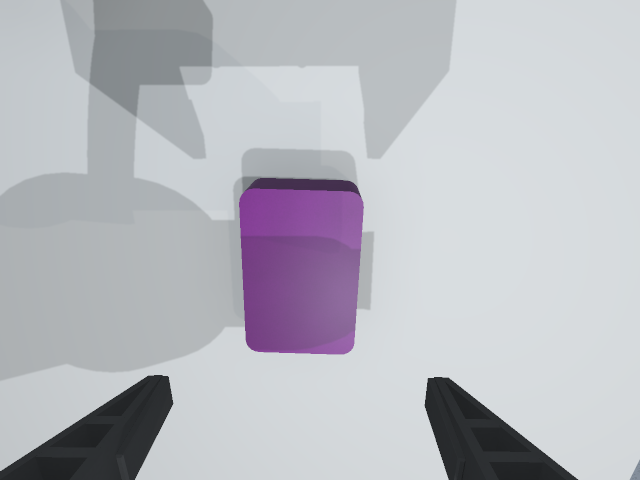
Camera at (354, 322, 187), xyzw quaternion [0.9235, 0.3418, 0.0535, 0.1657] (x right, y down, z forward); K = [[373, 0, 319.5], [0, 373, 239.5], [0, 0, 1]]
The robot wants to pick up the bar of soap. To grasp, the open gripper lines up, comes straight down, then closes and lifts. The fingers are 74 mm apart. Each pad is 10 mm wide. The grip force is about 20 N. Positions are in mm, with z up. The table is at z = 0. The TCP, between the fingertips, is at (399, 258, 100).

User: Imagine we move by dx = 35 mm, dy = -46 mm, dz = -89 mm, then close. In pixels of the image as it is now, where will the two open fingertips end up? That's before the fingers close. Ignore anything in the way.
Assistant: (240, 358) and (370, 358)

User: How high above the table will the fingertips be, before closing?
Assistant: 11 mm

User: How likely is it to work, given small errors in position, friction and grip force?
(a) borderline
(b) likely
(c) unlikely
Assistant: c

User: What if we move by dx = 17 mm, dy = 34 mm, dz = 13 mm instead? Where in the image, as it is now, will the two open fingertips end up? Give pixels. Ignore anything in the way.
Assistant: (285, 383) and (591, 386)

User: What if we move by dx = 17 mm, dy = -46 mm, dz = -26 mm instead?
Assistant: (170, 435) and (355, 436)

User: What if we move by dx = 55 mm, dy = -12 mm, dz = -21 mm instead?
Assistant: (297, 444) and (489, 445)

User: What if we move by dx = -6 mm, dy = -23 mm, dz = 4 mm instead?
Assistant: (108, 436) and (359, 438)

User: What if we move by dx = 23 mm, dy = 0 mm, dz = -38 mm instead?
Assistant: (257, 352) and (442, 353)

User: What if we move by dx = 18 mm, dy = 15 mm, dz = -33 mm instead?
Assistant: (267, 328) and (466, 329)

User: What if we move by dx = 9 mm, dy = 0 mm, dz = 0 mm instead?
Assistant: (196, 404) and (446, 406)

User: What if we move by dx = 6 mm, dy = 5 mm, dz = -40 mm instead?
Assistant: (230, 316) and (419, 317)
